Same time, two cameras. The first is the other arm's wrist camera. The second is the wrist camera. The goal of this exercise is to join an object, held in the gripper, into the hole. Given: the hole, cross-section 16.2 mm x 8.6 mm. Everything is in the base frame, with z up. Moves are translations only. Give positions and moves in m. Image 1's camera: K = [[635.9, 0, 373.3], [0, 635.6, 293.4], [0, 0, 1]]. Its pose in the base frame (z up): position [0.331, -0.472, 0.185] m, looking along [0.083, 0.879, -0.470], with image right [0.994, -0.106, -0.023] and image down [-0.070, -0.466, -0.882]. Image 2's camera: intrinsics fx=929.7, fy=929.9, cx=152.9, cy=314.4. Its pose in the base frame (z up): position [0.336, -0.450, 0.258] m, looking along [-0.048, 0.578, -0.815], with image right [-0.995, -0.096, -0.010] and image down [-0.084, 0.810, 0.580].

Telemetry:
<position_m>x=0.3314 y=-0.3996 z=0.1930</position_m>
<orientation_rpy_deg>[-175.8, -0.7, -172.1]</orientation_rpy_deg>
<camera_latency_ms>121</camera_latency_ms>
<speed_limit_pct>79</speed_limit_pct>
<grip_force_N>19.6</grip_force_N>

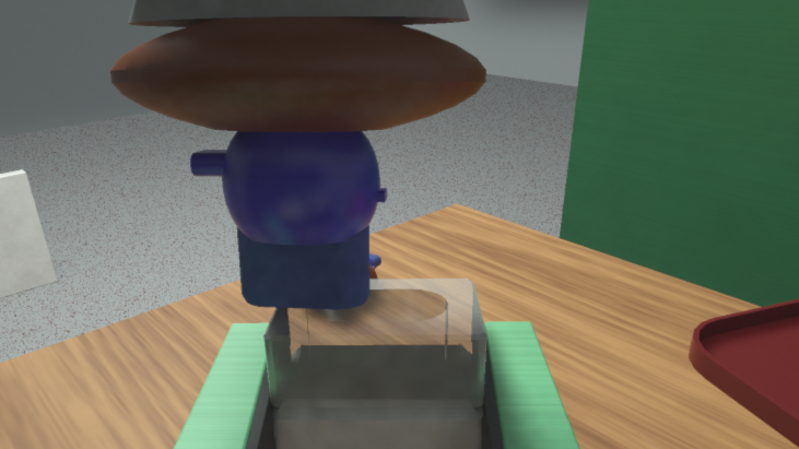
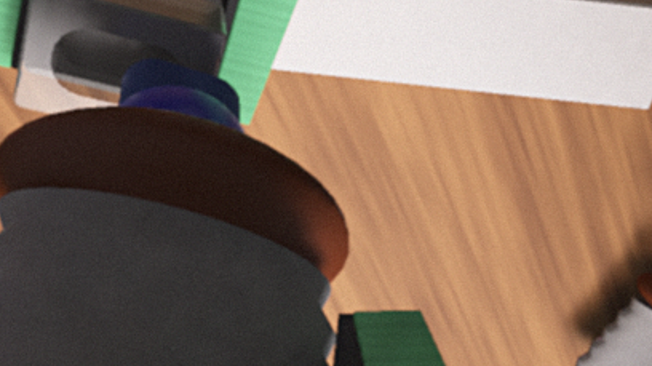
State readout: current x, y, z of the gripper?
x=0.3314 y=-0.3996 z=0.1930
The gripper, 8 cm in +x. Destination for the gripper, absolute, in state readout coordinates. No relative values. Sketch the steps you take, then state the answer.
Now at x=0.3314 y=-0.3996 z=0.1930
Move by x=0.0800 y=0.0000 z=0.0000
x: 0.3314 + 0.0800 = 0.4114
y: -0.3996 + 0.0000 = -0.3996
z: 0.1930 + 0.0000 = 0.1930
=> x=0.4114 y=-0.3996 z=0.1930
